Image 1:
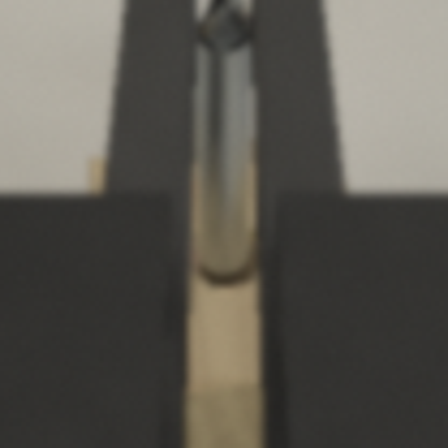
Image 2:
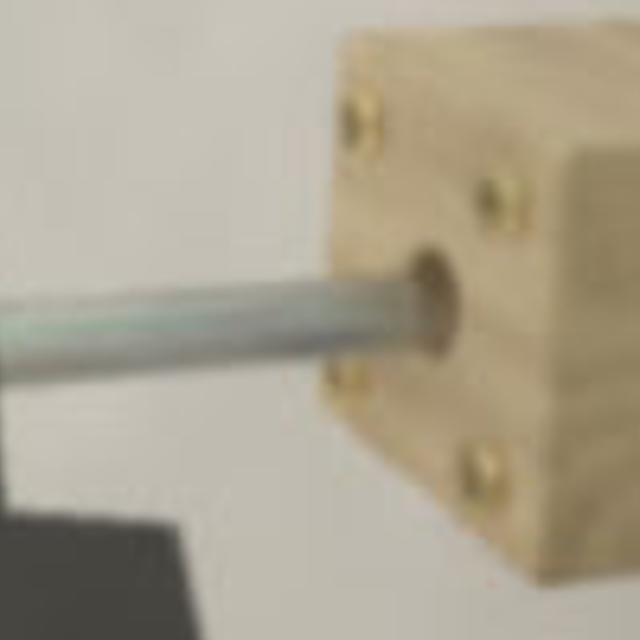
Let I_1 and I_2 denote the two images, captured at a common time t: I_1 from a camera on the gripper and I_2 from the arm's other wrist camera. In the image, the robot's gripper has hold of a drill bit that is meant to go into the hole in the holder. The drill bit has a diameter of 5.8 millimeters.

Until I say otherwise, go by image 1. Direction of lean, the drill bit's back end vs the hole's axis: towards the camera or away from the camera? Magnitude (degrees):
2 degrees away
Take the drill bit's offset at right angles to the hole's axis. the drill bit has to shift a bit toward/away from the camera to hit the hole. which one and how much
away, 1.1 mm
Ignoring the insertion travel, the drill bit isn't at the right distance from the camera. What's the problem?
It's too close to the camera.
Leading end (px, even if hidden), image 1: [223, 253]
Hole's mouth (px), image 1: [226, 254]
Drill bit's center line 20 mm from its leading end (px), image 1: [223, 133]
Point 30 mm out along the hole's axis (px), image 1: [230, 81]
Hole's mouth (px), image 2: [428, 298]
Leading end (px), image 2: [413, 312]
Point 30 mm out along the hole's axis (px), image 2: [50, 331]
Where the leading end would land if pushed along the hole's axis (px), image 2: [435, 310]
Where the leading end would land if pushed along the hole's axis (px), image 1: [223, 262]
